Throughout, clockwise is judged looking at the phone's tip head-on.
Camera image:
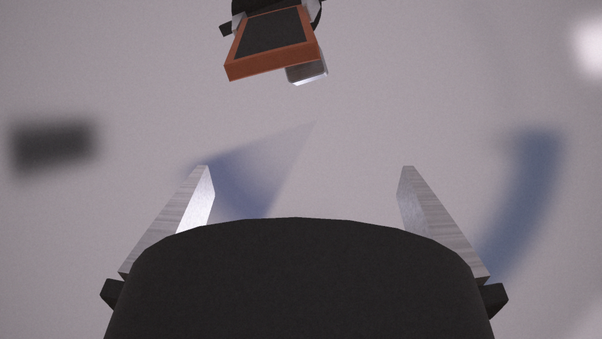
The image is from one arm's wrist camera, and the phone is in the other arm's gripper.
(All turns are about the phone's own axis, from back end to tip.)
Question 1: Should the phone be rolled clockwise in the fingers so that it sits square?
No
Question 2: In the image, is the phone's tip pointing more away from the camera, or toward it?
Toward
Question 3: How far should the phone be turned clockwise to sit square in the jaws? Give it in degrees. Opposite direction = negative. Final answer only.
-7
